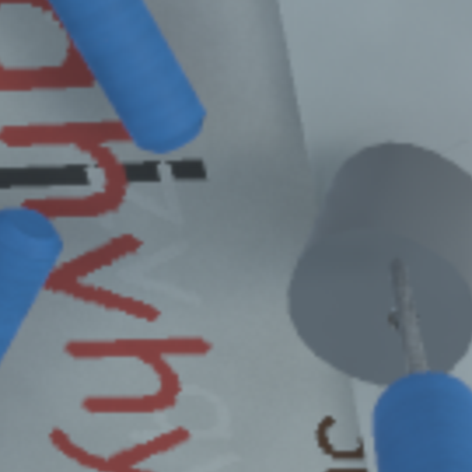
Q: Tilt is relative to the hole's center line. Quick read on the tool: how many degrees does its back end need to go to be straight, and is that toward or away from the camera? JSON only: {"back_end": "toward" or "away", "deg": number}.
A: {"back_end": "away", "deg": 7}
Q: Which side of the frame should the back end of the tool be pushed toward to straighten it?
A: Left
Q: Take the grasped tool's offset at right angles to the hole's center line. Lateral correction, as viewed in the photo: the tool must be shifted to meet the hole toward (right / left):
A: Right
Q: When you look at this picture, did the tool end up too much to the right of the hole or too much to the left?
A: left
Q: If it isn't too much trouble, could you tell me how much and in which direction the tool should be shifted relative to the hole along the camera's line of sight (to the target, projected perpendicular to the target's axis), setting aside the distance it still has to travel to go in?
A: 9.4 mm away from the camera
